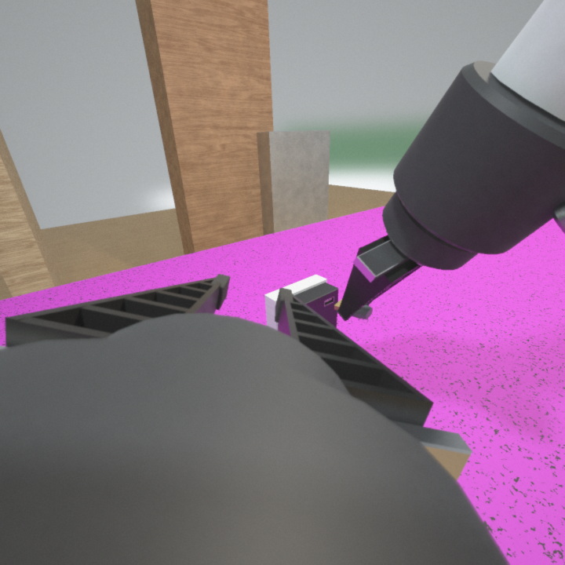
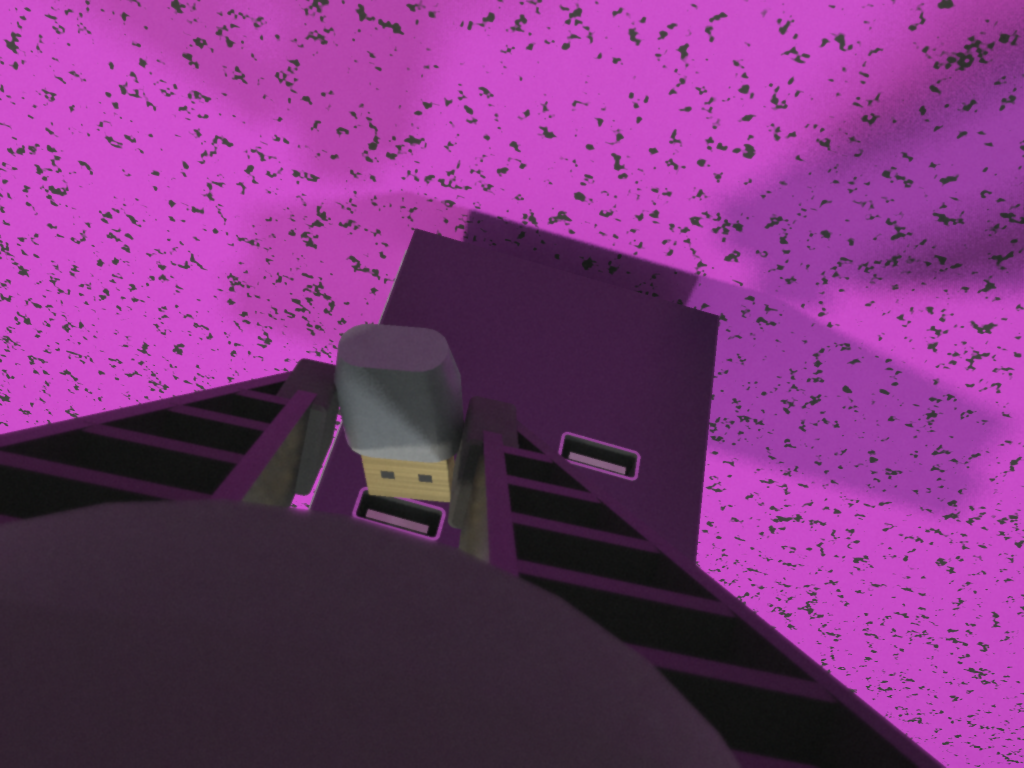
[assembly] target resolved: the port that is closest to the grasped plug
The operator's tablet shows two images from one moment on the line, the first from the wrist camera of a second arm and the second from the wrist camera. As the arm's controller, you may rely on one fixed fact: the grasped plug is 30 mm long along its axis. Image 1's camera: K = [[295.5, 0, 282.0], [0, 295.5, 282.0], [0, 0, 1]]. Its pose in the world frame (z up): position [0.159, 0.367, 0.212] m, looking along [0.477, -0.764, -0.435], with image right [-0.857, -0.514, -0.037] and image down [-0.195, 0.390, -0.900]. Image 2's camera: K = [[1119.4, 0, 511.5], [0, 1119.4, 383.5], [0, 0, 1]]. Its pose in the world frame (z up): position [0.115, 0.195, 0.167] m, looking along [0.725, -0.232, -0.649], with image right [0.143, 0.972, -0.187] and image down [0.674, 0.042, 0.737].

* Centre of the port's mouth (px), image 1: (329, 301)
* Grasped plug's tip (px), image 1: (337, 304)
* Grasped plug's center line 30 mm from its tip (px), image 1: (369, 313)
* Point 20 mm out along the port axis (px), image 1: (345, 309)
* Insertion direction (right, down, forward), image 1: [-0.63, -0.32, 0.71]
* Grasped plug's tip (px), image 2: (412, 486)
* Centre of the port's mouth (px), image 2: (399, 513)
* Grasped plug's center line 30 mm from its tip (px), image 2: (393, 349)
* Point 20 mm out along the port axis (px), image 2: (417, 437)
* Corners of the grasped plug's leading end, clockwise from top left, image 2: (374, 469), (456, 477), (451, 503), (368, 495)
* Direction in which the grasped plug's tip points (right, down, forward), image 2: [0.01, 0.63, 0.77]
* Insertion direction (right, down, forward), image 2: [-0.20, 0.62, 0.76]
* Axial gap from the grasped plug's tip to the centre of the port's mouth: 11 mm
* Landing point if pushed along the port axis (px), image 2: (402, 526)
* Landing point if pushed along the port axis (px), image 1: (328, 299)
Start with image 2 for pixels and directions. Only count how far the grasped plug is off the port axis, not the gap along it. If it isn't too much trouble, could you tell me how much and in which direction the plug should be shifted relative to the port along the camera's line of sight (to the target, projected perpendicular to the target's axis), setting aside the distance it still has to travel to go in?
2 mm away from the camera
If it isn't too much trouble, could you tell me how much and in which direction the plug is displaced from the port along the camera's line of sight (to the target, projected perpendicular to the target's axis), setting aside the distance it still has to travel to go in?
2 mm toward the camera
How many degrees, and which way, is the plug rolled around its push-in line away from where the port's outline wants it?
4° counterclockwise.
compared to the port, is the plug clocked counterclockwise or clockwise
counterclockwise
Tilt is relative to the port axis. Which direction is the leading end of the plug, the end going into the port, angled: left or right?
right
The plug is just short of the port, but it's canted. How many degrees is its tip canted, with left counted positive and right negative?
-12°
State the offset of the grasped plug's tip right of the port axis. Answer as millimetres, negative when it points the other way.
+1
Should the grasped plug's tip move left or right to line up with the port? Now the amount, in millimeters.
Left, 1 mm
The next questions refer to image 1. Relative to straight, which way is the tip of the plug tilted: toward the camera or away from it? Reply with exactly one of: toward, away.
toward
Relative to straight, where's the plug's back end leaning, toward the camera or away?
It's leaning away from the camera.
